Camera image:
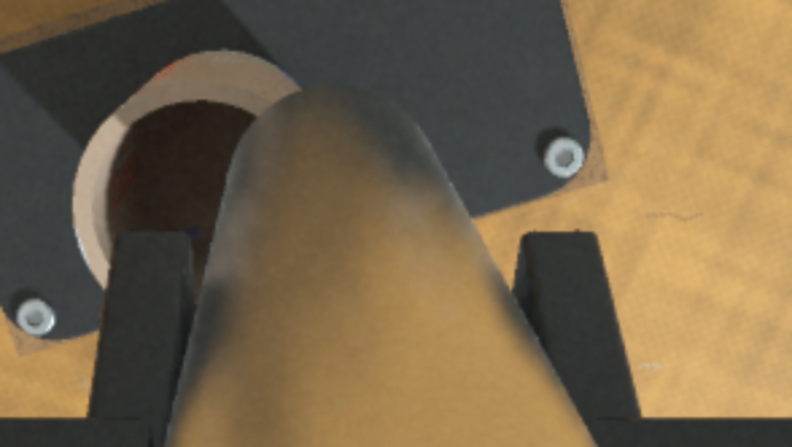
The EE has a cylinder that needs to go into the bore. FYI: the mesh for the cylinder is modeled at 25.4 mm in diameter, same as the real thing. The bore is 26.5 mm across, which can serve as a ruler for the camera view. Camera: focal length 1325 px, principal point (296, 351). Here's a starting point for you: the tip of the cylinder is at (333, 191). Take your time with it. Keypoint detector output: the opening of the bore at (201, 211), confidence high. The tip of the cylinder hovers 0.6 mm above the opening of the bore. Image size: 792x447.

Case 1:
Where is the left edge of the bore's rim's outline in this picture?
(92, 211)
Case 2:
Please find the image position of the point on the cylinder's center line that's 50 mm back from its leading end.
(350, 317)
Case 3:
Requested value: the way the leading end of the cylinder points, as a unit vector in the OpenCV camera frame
[0.00, -0.32, 0.95]
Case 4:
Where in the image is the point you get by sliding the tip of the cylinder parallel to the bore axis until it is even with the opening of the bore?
(333, 190)
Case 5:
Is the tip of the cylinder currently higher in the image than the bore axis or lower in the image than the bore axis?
higher
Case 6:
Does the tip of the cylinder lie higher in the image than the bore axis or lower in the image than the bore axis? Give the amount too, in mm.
higher, 2.5 mm
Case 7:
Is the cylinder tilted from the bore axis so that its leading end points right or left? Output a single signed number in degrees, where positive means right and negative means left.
0
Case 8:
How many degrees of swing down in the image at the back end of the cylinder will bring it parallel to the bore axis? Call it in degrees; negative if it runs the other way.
-2
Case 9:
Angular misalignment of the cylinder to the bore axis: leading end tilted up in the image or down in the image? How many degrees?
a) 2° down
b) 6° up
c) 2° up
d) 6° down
c
